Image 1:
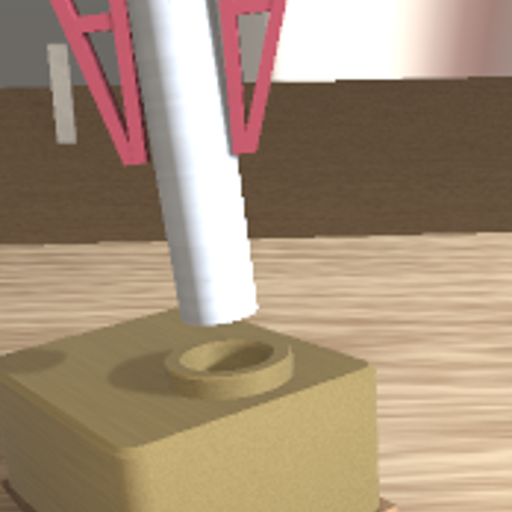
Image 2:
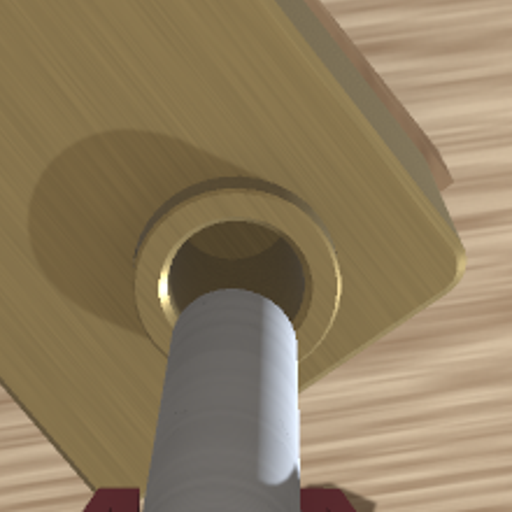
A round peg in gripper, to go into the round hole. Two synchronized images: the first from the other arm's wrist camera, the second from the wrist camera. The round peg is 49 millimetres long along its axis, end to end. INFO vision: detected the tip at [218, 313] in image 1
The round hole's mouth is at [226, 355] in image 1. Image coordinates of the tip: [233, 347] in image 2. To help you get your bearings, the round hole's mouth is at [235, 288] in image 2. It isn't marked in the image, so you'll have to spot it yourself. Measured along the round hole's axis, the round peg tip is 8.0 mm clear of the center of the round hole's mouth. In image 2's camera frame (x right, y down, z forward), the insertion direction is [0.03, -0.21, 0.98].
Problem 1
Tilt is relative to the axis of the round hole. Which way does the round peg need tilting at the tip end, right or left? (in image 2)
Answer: Left
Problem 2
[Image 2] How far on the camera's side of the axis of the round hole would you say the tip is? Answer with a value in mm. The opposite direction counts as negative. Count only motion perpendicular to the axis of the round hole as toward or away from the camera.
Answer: -2.5
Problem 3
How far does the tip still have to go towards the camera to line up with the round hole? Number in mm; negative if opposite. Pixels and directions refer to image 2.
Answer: +2.5
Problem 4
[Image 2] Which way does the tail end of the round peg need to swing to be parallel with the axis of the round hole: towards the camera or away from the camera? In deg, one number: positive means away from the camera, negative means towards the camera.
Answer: +1
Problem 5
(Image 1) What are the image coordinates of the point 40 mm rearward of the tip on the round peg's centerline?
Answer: [177, 46]
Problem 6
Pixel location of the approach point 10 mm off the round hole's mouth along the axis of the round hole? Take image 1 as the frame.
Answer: [221, 297]
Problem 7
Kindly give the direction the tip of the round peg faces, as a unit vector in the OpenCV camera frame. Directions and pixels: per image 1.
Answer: [0.15, 0.90, 0.42]
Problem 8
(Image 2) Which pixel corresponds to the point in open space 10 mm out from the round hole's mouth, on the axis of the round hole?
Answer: [237, 334]
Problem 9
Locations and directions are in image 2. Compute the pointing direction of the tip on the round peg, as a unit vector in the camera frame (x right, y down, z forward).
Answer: [0.08, -0.20, 0.98]
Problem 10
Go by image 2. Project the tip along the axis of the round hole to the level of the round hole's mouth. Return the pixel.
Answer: [232, 310]
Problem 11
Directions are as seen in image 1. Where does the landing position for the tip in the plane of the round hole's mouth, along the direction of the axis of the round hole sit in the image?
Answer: [223, 360]
